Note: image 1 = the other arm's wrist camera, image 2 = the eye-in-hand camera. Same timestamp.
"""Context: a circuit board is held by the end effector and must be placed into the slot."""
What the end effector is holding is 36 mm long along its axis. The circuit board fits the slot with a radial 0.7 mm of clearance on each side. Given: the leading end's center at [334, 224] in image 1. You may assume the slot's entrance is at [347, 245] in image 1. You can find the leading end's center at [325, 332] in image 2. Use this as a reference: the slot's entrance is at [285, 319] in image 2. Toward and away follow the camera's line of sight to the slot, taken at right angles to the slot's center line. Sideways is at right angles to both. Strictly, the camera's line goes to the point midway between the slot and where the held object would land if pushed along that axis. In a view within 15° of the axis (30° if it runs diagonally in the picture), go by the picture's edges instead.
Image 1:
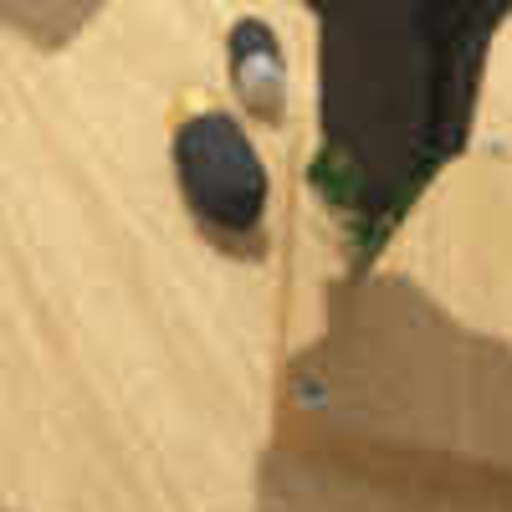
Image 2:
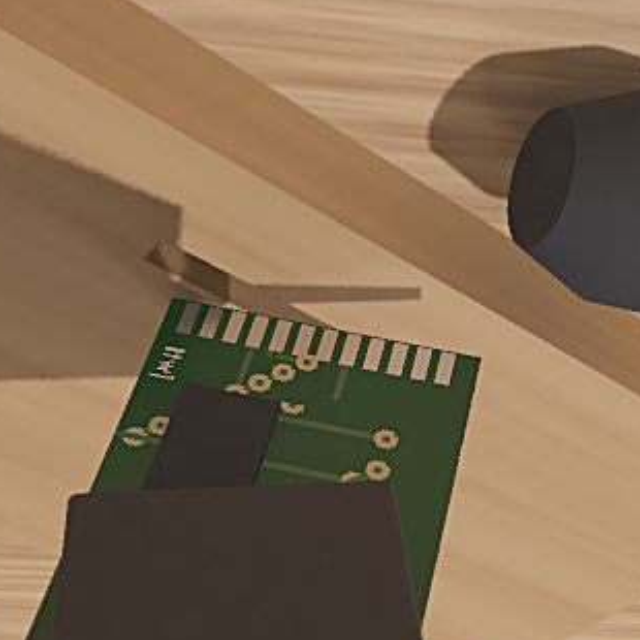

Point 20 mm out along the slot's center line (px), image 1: [375, 167]
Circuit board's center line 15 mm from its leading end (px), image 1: [363, 179]
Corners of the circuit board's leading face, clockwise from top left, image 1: [300, 176], [306, 175], [368, 273], [362, 274]
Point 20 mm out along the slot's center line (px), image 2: [296, 510]
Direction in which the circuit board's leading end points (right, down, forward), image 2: [0.22, -0.75, 0.62]
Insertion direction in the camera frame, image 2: [-0.06, -0.82, 0.57]
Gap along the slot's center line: 4.0 mm
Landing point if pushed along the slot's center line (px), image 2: [322, 296]
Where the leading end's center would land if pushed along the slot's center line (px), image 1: [328, 239]
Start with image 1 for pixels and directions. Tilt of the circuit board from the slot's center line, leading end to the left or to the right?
Left
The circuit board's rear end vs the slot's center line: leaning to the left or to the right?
Right
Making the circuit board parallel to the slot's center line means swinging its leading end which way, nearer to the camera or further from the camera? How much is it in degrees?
Nearer, 14°
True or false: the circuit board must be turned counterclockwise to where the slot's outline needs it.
False
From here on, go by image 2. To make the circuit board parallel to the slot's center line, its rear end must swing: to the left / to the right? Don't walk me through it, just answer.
Right
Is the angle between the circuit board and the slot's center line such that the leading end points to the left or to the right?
Right
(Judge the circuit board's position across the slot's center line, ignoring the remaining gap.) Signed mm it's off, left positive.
-3.4 mm
